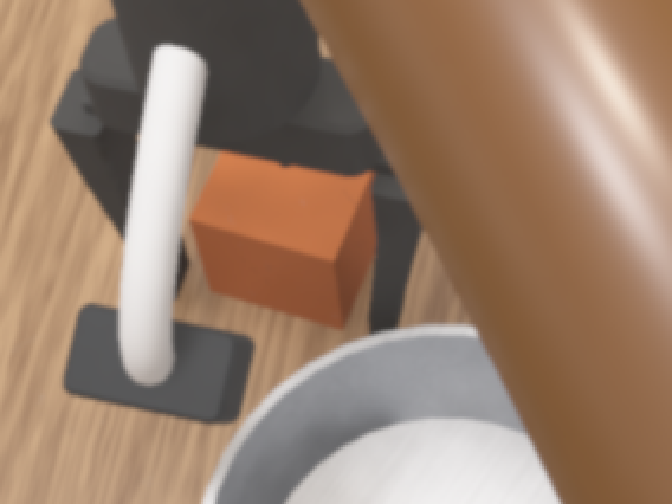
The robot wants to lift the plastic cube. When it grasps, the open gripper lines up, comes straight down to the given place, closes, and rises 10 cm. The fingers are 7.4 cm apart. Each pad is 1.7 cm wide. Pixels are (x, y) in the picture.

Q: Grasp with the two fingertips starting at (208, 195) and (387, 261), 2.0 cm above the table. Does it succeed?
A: Yes.
